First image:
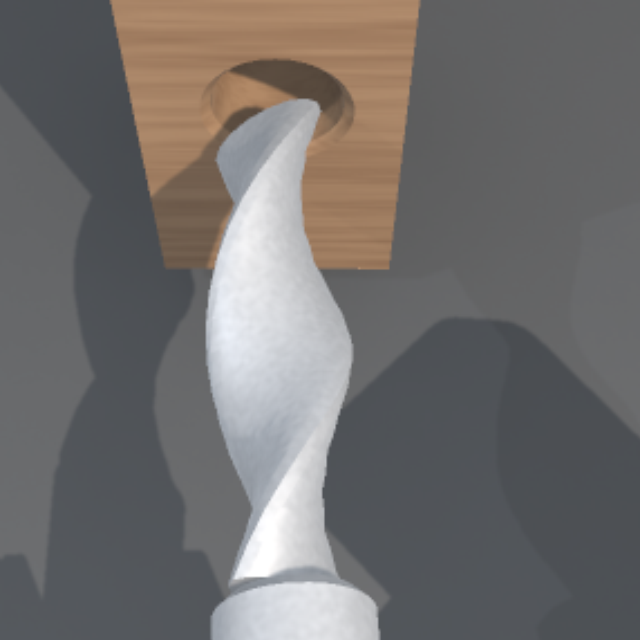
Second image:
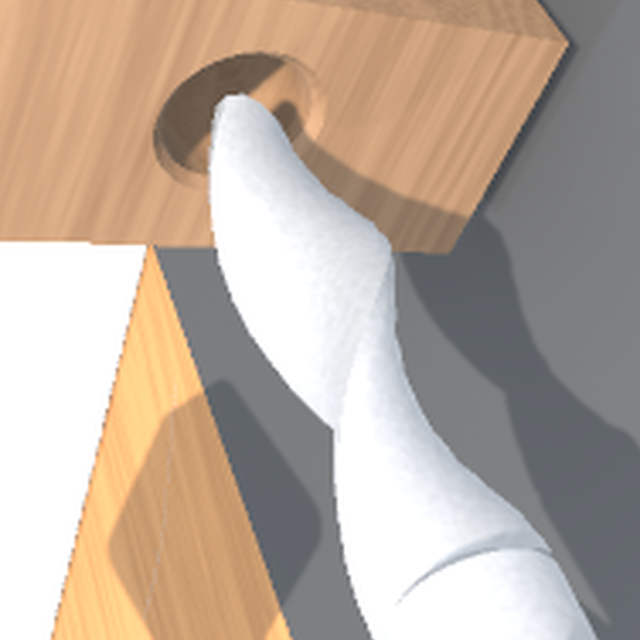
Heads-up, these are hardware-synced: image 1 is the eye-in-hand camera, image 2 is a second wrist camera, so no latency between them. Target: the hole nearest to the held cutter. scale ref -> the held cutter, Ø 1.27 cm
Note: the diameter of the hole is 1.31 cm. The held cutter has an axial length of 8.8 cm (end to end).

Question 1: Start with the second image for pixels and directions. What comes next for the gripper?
Swing the held cutter's rear end 3° right and 7° away from the camera, pivoting on its leading end. Shift the held cutter 1 mm towards the camera. Then guide it straight in.
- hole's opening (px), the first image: [277, 112]
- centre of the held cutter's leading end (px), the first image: [267, 135]
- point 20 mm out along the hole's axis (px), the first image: [275, 292]
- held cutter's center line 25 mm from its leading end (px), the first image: [279, 349]
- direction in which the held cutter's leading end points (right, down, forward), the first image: [-0.07, -0.87, 0.48]
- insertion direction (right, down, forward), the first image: [-0.01, -0.92, 0.38]
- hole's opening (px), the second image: [242, 124]
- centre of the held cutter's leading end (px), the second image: [256, 151]
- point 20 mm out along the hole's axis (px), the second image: [336, 292]
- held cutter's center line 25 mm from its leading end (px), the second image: [350, 353]
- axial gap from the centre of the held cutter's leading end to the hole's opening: 2 mm
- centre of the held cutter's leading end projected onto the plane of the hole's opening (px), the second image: [246, 134]
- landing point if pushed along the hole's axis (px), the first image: [267, 117]
